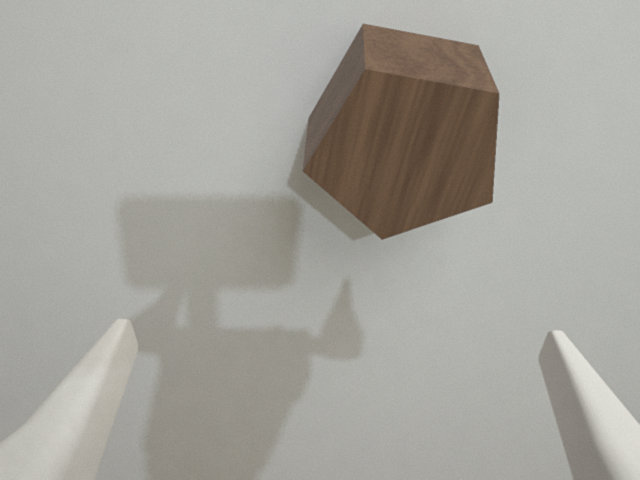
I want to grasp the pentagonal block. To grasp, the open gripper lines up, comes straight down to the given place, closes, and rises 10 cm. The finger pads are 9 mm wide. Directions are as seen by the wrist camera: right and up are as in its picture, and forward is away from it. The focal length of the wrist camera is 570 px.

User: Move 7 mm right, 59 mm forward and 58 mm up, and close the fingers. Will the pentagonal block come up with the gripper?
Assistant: No

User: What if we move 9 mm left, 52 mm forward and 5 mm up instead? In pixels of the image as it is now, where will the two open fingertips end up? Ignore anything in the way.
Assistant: (163, 283) and (429, 290)

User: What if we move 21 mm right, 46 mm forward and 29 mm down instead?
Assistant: (275, 415) and (554, 424)

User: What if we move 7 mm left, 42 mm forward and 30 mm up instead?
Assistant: (160, 184) and (445, 190)

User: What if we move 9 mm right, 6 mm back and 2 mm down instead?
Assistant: (178, 349) and (615, 362)

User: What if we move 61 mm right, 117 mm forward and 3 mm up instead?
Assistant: (396, 273) and (583, 278)

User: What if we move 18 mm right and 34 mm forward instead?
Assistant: (257, 309) and (562, 317)
